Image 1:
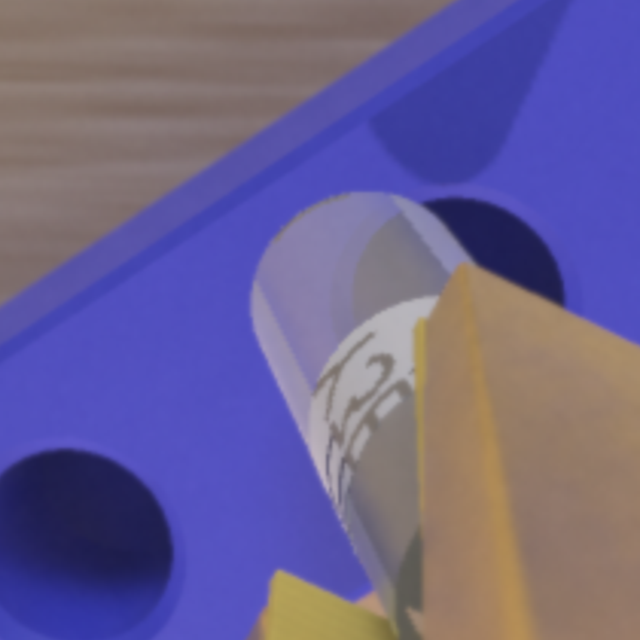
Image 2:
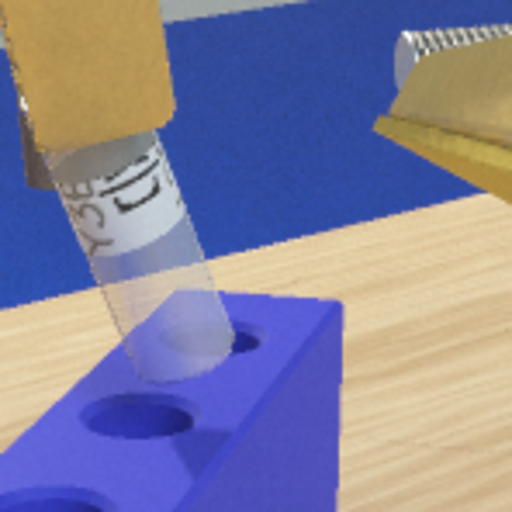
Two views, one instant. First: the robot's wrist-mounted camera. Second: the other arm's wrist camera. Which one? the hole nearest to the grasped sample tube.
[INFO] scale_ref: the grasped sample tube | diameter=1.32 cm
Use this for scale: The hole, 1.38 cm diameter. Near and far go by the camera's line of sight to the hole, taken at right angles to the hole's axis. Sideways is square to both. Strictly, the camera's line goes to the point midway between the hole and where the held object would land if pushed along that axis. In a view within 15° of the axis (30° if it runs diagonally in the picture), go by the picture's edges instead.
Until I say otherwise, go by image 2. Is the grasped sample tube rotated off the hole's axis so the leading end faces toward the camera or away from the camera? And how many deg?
8 degrees away

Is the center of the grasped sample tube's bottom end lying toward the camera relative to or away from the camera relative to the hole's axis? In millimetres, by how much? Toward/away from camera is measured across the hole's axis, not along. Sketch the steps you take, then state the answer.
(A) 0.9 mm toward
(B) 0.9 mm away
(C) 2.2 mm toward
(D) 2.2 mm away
Image 2: leading end at (186, 358), hole at (140, 414)
Image 1: leading end at (356, 291), hole at (456, 306)
Let g be the gap along the axis, d the offset away from image 2's camera, and s the offset to the right in image 2
s ≈ 6.0 mm
In image 2 it looks 7.0 mm out along the axis: 0.93 g + 0.37 d - 0.01 s = 7.0
In image 1 it looks 1.2 mm out along the axis: 0.29 g + 0.91 d - 0.29 s = 1.2
Solving: g = 7.2 mm, d = 0.9 mm
Final answer: B

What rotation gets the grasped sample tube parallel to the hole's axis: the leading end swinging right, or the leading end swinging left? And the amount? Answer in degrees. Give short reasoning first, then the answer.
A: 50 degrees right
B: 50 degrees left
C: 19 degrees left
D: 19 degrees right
Leading end at (186, 358)
30 mm back along its center line: (101, 147)
If it were straight, that would be at (184, 120)
The difference has a component of 83.5 px left
At about 8.47 px/mm, that's 83.5 / 8.47 = 9.9 mm
Its tail end leans asin(9.9 / 30) = 19° that way, so its leading end points right
Final answer: C

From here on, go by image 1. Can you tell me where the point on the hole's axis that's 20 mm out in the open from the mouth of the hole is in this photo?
(420, 405)

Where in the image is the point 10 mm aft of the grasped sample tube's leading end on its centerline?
(394, 351)

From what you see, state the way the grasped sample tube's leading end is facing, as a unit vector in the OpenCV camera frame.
[-0.21, -0.25, 0.94]

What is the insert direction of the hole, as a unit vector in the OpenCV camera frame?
[0.14, -0.17, 0.98]

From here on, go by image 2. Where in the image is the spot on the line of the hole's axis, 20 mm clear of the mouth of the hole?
(137, 264)

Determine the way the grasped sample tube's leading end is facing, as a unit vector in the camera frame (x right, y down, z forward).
[0.39, 0.78, 0.49]

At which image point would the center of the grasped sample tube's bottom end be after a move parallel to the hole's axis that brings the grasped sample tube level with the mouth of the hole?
(187, 411)

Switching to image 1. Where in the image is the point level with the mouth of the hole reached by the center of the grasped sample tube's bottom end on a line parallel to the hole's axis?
(372, 261)
